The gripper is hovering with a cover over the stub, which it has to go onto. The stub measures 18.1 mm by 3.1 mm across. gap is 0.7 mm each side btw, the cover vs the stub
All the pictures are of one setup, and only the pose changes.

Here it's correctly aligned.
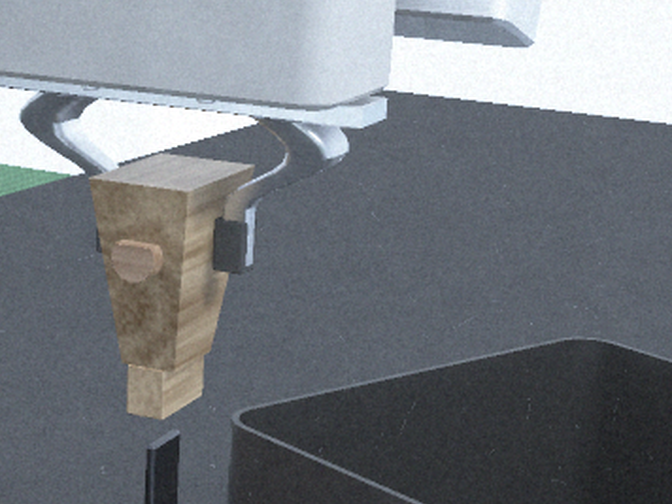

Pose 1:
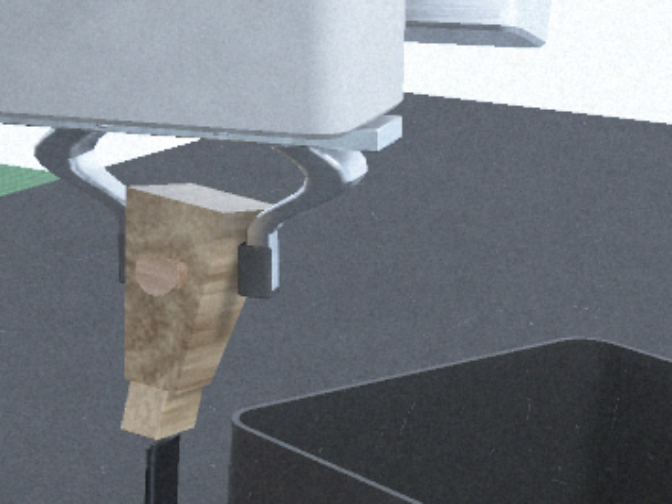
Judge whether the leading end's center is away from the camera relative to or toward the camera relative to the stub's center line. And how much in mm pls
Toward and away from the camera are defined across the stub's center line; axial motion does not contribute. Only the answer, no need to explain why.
Toward, 3.7 mm
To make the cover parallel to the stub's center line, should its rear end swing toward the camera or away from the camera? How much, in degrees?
Toward, 5°
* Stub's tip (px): [163, 437]
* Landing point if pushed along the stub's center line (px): [157, 441]

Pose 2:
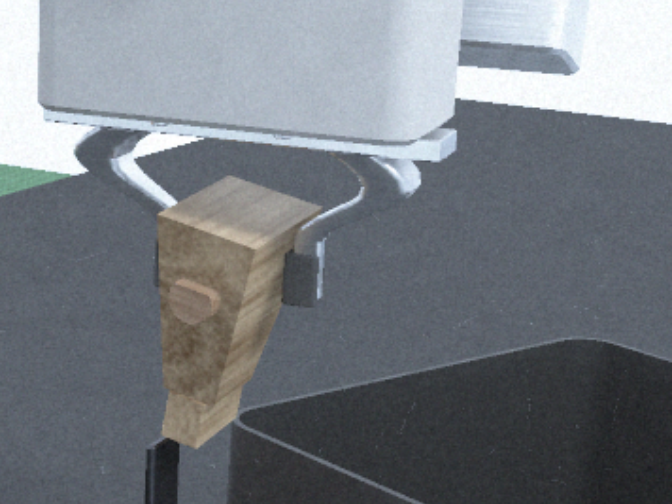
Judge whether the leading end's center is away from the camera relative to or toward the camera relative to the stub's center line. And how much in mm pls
Away, 2.1 mm
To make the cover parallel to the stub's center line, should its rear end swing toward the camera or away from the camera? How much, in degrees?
Away, 9°
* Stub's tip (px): [163, 437]
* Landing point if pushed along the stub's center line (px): [198, 436]

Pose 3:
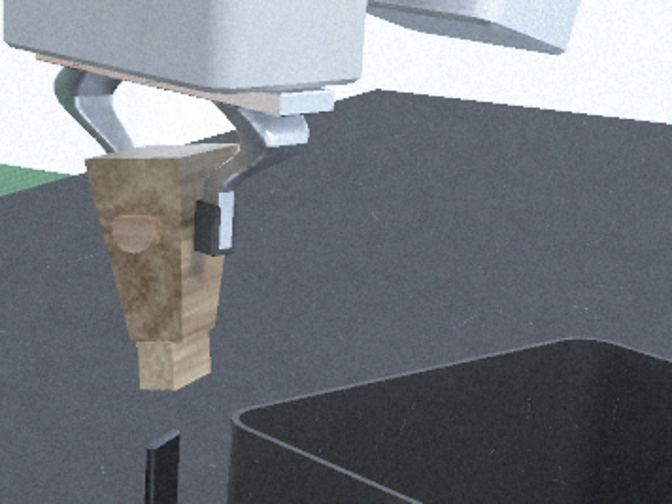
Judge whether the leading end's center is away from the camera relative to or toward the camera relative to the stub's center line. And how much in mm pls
Away, 16.0 mm
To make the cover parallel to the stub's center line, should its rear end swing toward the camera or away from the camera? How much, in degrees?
Toward, 6°
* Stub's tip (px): [163, 437]
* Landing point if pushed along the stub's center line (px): [174, 419]

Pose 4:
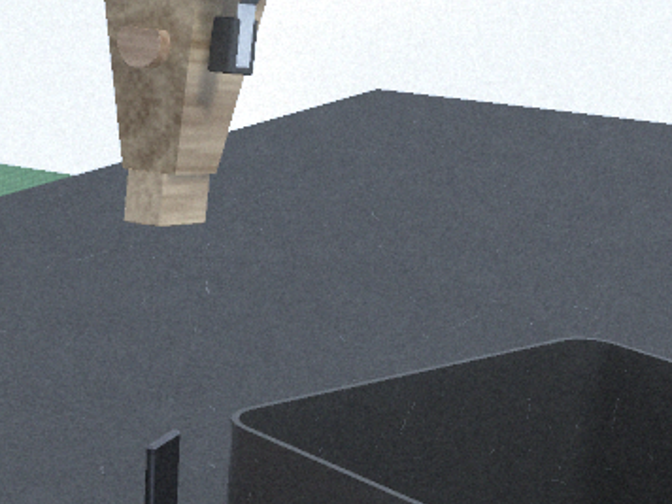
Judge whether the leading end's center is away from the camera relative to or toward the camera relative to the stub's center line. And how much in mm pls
Toward, 4.3 mm
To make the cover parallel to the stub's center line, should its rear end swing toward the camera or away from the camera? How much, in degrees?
Toward, 7°
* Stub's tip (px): [163, 437]
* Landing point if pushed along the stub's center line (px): [156, 442]

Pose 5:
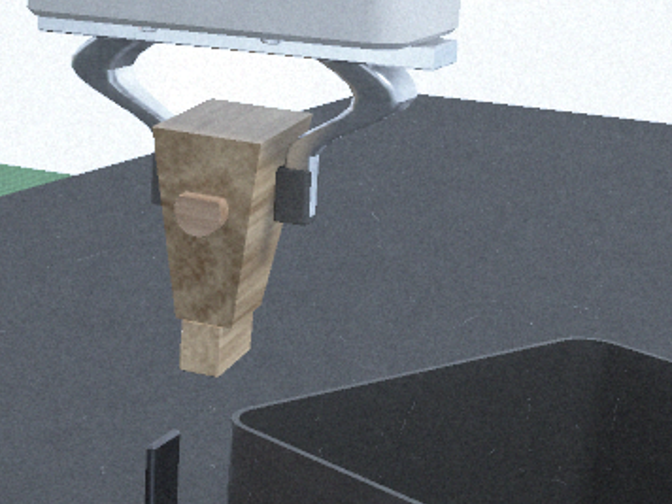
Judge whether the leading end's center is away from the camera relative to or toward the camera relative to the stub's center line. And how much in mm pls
Toward, 11.4 mm
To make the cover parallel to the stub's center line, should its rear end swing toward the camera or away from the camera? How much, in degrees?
Away, 3°
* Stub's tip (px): [163, 437]
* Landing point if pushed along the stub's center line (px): [210, 453]

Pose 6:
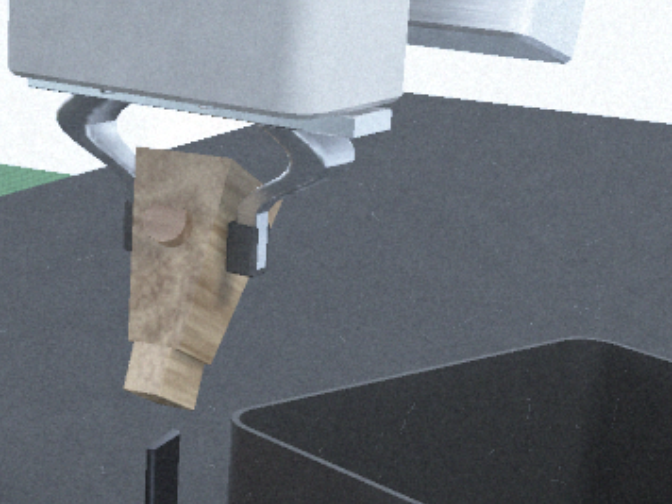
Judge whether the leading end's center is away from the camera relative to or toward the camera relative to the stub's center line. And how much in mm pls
Toward, 0.5 mm
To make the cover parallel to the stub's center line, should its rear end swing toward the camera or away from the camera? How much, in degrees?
Toward, 23°
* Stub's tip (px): [163, 437]
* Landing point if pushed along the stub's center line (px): [157, 437]

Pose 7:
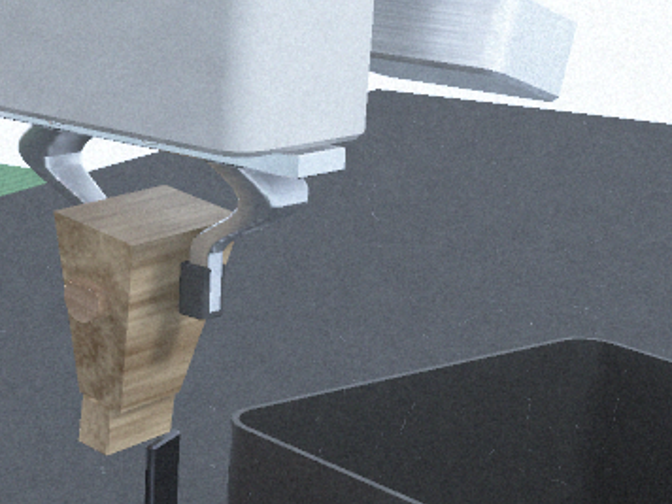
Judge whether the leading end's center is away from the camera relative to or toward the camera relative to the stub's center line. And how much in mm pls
Toward, 3.9 mm
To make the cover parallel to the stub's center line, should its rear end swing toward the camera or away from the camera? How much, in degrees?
Away, 7°
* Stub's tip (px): [163, 437]
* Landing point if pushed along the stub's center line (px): [124, 440]
